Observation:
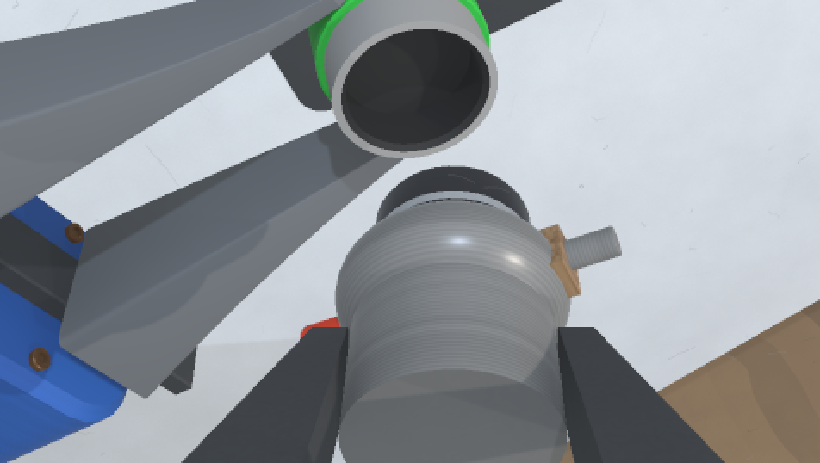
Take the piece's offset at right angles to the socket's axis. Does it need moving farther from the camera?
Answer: No.

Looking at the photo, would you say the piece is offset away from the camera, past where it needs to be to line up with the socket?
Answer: Yes

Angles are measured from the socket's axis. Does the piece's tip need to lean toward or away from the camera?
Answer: It needs to lean toward the camera.

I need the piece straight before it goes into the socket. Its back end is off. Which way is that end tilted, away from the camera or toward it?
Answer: Toward the camera.

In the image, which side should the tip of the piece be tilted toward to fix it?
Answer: Left

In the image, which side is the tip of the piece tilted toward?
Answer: Right

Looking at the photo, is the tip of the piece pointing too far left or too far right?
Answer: It's pointing too far right.
